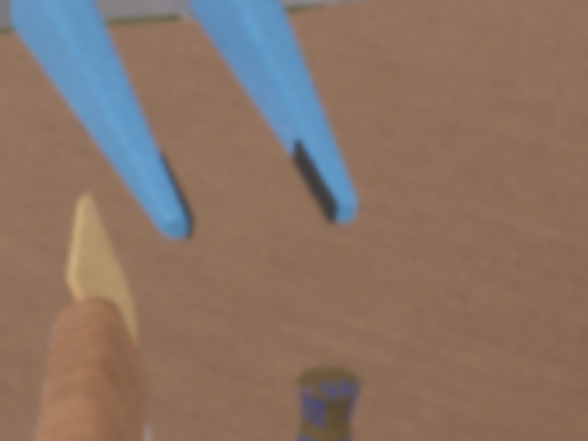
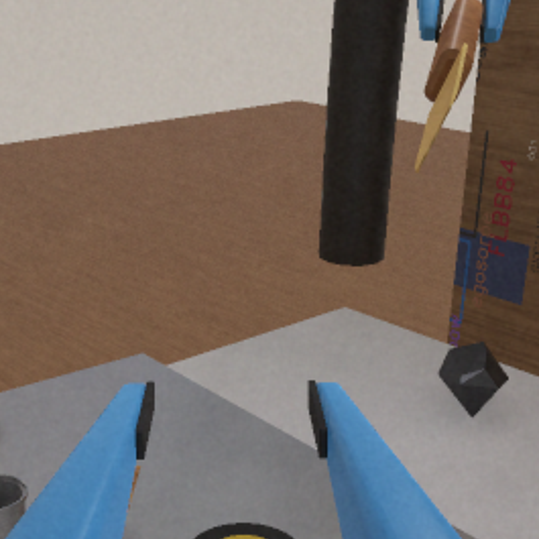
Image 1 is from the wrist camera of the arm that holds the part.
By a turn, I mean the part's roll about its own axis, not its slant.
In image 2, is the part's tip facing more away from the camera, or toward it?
toward

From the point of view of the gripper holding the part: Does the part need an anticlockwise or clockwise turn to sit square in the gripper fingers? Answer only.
clockwise

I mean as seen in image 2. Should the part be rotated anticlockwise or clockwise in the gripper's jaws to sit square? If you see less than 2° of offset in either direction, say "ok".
anticlockwise
